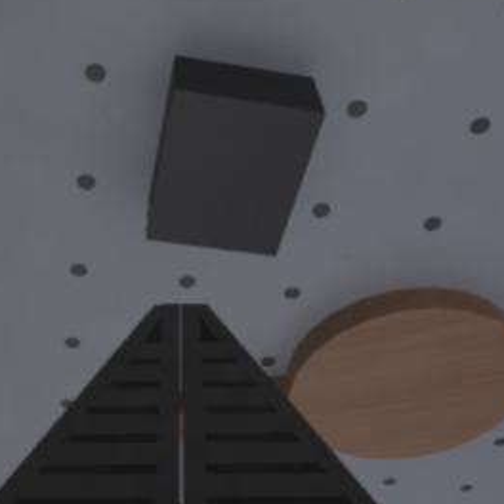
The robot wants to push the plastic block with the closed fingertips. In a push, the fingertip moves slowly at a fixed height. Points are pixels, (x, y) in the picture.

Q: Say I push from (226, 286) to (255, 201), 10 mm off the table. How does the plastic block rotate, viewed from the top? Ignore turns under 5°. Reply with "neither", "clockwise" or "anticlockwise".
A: anticlockwise

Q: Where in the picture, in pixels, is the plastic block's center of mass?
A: (227, 160)

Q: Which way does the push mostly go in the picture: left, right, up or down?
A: up
